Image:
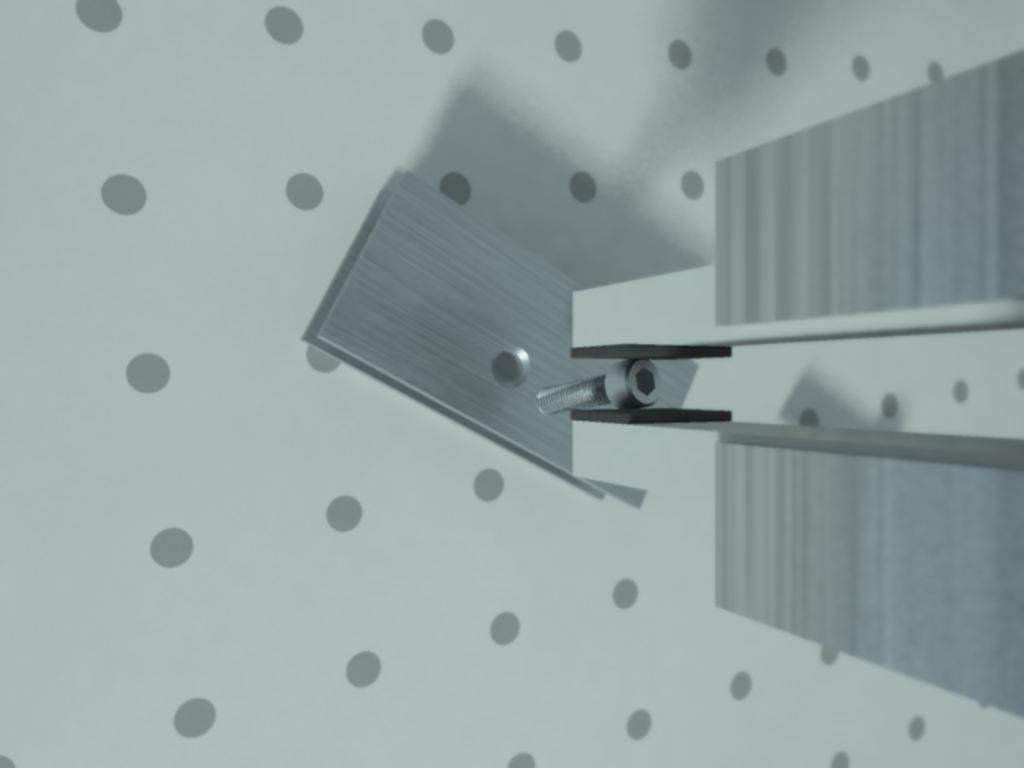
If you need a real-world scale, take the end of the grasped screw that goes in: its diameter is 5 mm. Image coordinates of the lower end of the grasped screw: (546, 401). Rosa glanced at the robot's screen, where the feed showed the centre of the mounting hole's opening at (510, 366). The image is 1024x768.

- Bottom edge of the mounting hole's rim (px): (510, 382)
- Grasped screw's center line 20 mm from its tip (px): (625, 385)
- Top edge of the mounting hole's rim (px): (510, 350)
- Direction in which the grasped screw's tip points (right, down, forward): [-0.58, 0.14, 0.80]

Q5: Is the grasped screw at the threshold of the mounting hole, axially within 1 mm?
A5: No
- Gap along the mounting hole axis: 10 mm
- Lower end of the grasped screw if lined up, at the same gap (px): (535, 365)
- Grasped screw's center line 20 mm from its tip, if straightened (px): (609, 403)
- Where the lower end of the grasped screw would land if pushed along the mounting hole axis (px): (521, 400)

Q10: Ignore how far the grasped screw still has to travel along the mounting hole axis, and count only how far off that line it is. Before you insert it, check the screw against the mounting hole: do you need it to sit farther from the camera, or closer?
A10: Closer

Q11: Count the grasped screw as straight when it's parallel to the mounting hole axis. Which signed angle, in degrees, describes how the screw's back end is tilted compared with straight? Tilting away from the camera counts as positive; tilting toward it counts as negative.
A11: +9°

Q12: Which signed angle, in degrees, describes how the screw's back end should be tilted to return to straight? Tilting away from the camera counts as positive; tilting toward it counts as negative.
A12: -9°

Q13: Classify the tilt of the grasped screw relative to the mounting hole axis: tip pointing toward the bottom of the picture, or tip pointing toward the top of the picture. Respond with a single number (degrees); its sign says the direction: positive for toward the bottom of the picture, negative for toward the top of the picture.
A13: 8

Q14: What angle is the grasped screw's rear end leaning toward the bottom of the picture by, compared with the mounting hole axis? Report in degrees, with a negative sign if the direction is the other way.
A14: -8

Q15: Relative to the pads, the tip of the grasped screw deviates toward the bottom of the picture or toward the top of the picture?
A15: Down

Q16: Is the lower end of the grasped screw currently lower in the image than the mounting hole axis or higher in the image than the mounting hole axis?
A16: Lower

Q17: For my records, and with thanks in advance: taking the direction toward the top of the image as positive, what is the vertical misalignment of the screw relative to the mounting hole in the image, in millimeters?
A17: -6 mm
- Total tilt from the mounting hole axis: 12°
